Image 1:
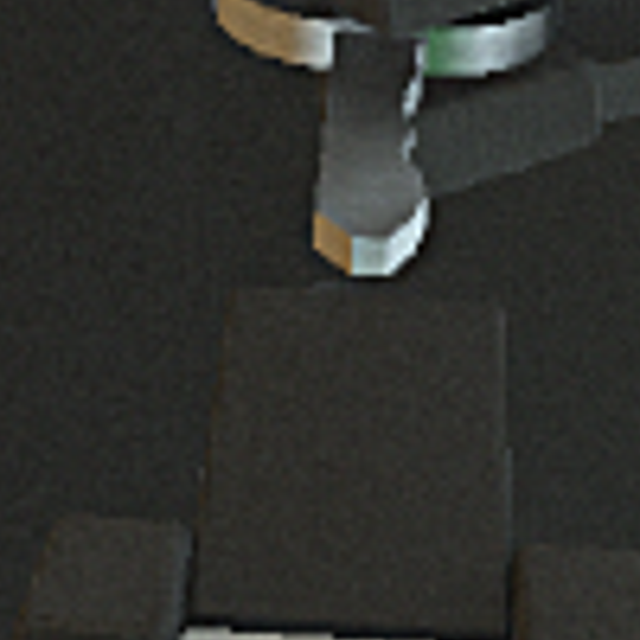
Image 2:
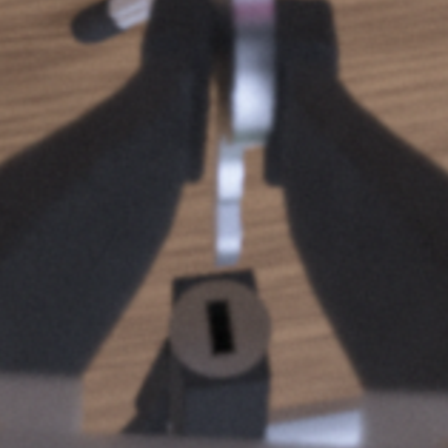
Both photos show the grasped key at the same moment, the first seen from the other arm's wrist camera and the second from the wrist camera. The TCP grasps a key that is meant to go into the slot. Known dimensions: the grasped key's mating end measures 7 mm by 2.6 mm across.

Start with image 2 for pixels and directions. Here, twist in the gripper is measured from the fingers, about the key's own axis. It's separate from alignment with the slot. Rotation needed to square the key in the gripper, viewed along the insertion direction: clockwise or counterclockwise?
Clockwise
